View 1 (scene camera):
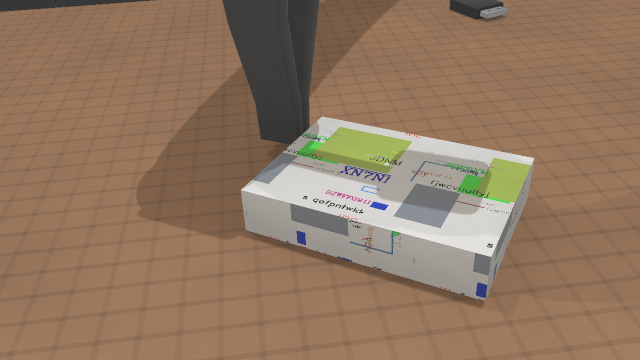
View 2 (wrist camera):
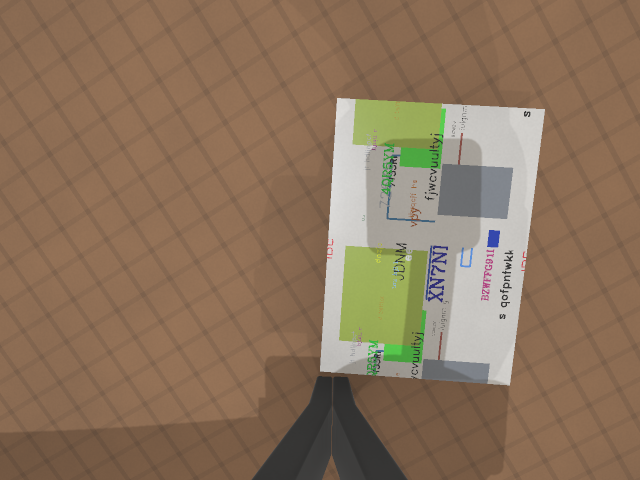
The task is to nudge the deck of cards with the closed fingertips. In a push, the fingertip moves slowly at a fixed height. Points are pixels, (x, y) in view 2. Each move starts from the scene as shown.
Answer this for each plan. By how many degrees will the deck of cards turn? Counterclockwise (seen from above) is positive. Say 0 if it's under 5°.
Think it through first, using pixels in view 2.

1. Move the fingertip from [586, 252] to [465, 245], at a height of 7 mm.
Center of mass: [420, 243]
The line of the push goes through the center of mass.
That leaves almost no lever to turn it.
Answer: 0

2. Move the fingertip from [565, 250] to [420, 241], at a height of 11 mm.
Center of mass: [420, 243]
Looking along the push, its line passes 1 mm right of the center of mass.
That leaves almost no lever to turn it.
Answer: 0

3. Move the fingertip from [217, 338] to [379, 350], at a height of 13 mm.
Center of mass: [420, 243]
Looking along the push, its line passes 41 mm right of the center of mass.
Pushing on the right turns it counterclockwise.
Answer: 22

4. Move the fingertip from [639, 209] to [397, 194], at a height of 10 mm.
Center of mass: [420, 243]
Looking along the push, its line passes 17 mm right of the center of mass.
Pushing on the right turns it counterclockwise.
Answer: 28

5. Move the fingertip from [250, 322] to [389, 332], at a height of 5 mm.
Center of mass: [420, 243]
Looking along the push, its line passes 37 mm right of the center of mass.
Pushing on the right turns it counterclockwise.
Answer: 26
